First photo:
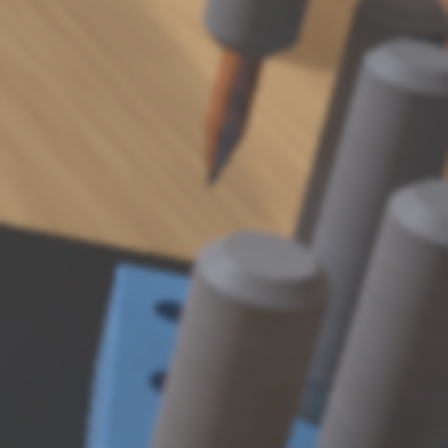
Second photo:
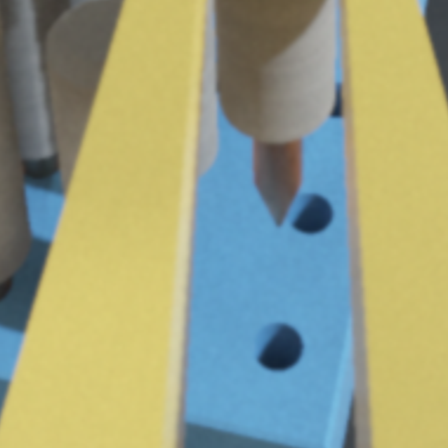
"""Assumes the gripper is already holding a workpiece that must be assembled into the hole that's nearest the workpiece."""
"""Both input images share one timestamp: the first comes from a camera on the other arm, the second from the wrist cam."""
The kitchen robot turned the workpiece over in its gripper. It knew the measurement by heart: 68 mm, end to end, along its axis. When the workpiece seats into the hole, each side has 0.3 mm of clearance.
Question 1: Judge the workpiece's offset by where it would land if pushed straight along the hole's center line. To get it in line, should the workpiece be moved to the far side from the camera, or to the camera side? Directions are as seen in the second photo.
To the camera side, 2 mm.
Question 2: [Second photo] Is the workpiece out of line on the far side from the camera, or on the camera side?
On the far side from the camera, 2 mm.
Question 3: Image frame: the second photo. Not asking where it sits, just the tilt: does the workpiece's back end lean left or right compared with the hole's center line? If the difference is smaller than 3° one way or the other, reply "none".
none
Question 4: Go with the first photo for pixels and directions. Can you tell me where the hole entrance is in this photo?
[175, 311]
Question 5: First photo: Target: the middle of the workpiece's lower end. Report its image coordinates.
[210, 185]
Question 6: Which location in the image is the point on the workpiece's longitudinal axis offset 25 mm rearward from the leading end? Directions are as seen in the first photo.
[253, 19]
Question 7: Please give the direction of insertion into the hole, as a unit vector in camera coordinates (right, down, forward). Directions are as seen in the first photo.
[-0.12, 0.88, 0.47]
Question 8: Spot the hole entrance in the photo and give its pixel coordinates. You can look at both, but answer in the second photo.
[278, 346]
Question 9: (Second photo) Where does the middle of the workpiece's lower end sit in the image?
[278, 223]
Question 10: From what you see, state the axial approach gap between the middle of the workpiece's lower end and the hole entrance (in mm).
22 mm
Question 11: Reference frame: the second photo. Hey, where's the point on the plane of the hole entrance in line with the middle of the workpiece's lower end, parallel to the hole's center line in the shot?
[279, 331]
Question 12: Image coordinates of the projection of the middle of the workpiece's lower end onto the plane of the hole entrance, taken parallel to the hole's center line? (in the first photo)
[177, 319]
